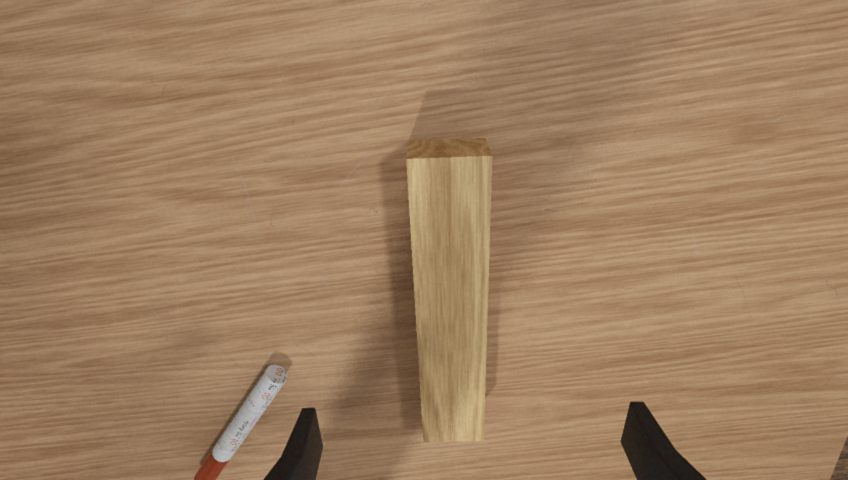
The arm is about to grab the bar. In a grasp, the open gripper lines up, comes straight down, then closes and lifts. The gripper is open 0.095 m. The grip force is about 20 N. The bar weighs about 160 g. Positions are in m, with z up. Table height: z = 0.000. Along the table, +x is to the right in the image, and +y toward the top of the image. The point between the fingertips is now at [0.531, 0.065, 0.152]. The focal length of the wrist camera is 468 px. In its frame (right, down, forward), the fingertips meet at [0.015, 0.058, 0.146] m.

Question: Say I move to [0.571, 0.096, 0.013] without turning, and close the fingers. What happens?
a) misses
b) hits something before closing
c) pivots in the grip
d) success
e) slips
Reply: b

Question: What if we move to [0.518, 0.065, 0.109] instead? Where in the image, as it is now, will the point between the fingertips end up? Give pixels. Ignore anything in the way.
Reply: [426, 334]

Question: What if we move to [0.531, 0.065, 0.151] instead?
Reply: [471, 423]

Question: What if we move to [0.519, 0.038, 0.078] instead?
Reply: [429, 336]

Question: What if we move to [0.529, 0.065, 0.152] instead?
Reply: [462, 425]
